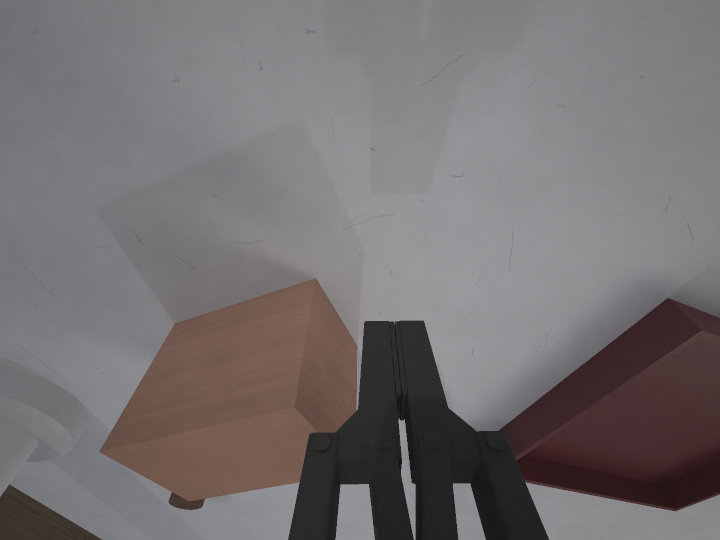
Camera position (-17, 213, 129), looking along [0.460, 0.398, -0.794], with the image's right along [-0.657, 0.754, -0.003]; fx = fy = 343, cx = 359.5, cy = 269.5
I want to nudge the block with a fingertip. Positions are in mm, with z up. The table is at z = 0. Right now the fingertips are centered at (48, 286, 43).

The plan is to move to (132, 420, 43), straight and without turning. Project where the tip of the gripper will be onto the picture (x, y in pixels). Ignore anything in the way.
(451, 494)

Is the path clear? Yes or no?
Yes

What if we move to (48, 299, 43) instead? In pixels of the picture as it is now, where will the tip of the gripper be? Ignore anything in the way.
(416, 349)

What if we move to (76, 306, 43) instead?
(381, 387)

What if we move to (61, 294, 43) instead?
(385, 359)

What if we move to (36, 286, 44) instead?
(418, 320)

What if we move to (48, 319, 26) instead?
(442, 339)

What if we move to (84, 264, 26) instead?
(297, 324)

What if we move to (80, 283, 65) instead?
(329, 422)
